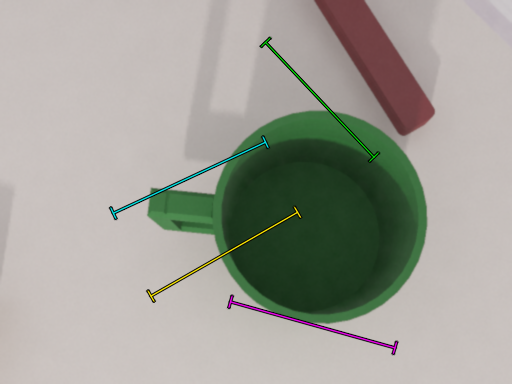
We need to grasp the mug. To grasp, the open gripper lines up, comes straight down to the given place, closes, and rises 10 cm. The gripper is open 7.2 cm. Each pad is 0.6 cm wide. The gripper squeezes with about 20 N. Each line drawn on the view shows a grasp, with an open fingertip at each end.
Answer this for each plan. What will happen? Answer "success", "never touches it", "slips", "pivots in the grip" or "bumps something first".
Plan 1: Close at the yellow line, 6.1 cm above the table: success
